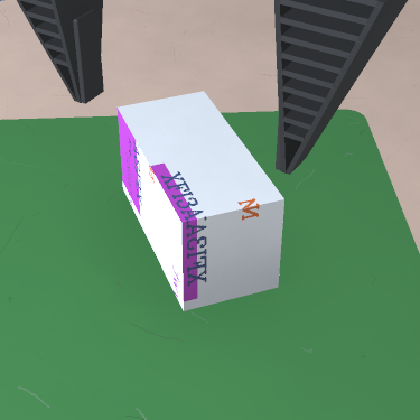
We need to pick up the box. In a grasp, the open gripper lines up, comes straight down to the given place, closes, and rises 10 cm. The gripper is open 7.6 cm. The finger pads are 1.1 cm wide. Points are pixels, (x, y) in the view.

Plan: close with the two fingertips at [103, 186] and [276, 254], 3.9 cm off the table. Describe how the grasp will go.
It slips out as the fingers close.
